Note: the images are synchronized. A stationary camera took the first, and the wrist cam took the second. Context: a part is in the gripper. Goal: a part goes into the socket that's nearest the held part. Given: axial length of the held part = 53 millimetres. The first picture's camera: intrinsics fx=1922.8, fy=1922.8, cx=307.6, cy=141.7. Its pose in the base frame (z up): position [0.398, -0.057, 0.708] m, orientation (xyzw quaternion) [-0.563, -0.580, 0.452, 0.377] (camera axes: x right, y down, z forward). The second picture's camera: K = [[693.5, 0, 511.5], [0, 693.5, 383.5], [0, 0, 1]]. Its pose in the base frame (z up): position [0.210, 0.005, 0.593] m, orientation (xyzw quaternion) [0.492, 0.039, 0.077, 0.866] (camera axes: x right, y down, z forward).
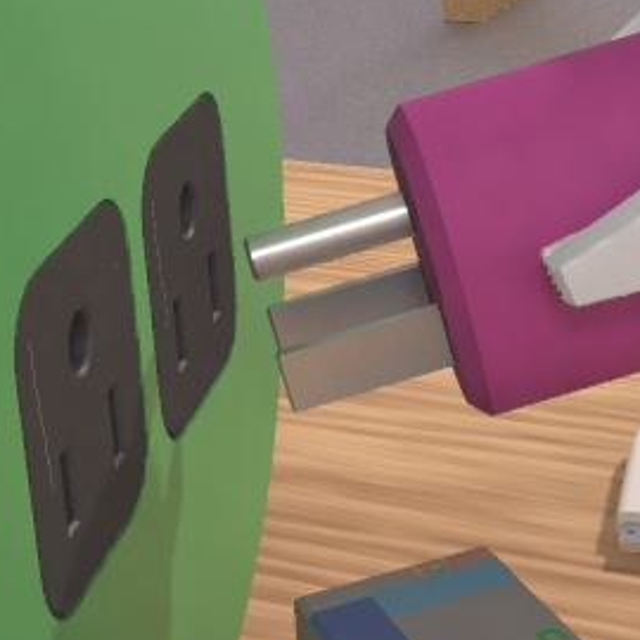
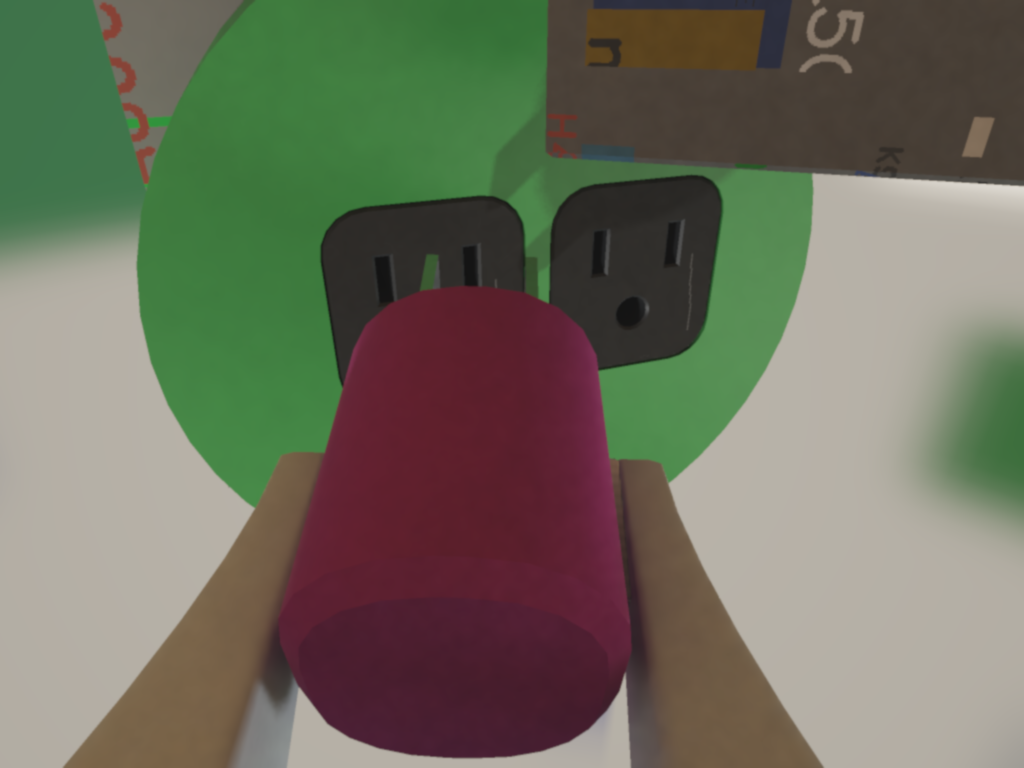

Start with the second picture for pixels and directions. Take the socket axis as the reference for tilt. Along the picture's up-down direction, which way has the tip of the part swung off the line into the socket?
Upward

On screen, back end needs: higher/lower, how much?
Higher, 12°

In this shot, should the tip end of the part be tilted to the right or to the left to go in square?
It should be tilted to the left.

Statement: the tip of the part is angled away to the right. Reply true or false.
true

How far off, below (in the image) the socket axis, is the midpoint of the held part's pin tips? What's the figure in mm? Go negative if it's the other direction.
-3.2

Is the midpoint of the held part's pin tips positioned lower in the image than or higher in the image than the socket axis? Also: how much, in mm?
3.2 mm higher
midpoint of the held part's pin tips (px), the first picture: (264, 313)
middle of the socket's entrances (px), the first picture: (193, 262)
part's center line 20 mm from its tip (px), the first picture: (454, 256)
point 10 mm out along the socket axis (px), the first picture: (286, 264)
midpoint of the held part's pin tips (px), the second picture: (482, 306)
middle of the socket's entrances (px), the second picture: (431, 307)
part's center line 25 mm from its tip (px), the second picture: (473, 440)
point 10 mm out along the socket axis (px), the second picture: (447, 337)
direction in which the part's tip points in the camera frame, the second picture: [0.01, -0.67, 0.74]
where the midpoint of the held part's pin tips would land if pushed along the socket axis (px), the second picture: (466, 283)
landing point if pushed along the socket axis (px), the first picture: (181, 311)

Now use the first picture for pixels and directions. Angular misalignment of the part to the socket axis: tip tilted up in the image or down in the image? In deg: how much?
18° down

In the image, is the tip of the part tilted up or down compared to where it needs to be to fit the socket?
down

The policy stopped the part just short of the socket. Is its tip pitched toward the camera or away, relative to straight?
Its tip is pitched toward the camera.
